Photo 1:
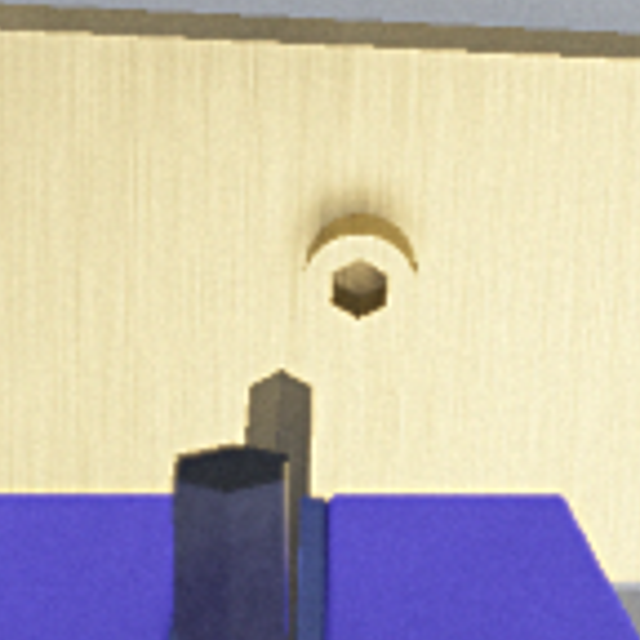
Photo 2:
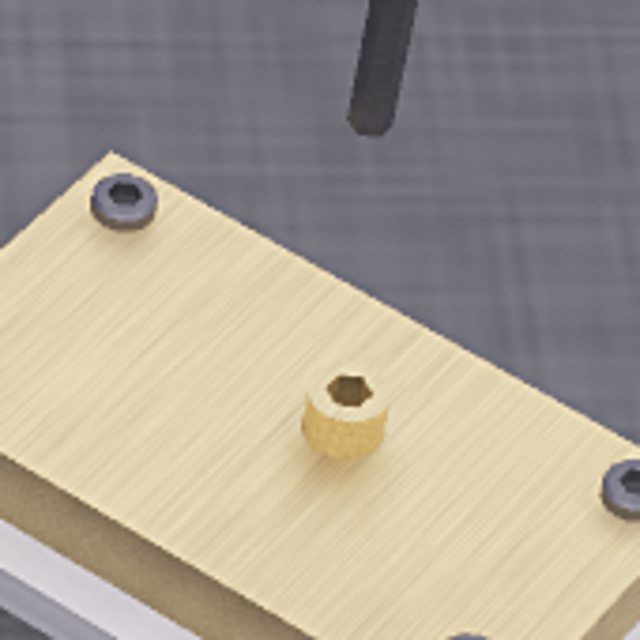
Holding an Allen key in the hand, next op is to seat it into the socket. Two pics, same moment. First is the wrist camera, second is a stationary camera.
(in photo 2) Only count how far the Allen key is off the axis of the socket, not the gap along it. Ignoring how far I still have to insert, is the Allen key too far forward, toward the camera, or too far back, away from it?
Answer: It's too far back.
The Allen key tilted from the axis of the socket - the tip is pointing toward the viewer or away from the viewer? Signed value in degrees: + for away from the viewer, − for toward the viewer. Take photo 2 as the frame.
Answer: +1
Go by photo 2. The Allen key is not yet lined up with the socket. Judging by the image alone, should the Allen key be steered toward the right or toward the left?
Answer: Toward the right
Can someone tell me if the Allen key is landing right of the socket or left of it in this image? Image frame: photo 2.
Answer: It's landing left of it.
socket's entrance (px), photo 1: (359, 289)
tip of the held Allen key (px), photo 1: (281, 400)
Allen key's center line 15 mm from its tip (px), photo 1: (274, 509)
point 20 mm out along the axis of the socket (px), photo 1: (349, 395)
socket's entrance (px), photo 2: (349, 391)
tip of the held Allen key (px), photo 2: (369, 124)
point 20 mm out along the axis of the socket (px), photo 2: (374, 232)
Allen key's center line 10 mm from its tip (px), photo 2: (386, 39)
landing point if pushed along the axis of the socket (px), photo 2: (333, 355)
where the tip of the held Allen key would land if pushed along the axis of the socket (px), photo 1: (307, 247)
